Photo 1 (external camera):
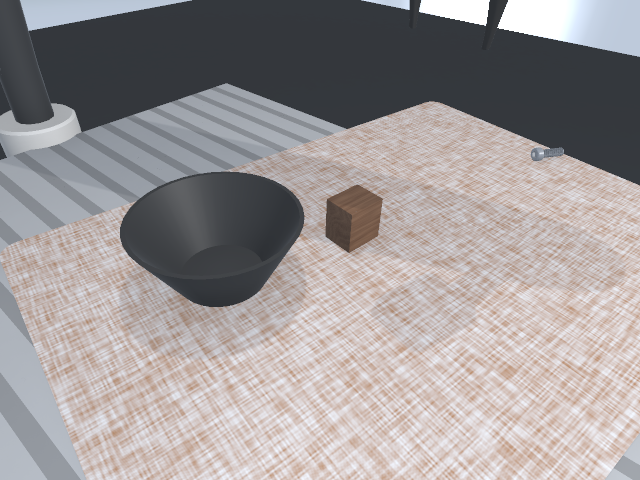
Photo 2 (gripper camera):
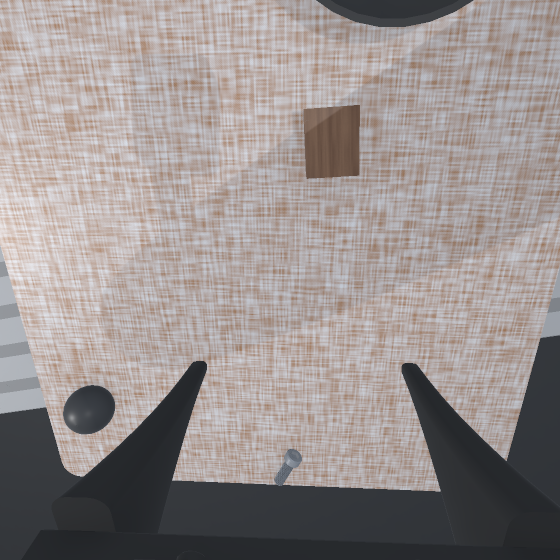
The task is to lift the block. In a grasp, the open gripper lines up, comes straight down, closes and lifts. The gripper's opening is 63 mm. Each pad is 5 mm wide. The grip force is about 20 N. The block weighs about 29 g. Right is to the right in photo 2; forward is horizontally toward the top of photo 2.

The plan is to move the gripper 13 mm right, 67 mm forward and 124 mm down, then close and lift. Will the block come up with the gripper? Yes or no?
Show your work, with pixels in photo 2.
Open fingertips: (272, 141) and (384, 138)
Their height above the table: 44 mm
Way in: clear.
Between the pads: nothing. They close 3 mm short of it.
Answer: No

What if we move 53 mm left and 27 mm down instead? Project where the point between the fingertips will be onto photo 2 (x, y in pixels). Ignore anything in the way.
(169, 323)

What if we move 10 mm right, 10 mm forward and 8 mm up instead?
(336, 355)

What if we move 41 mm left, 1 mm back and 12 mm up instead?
(165, 388)

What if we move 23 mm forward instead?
(304, 302)
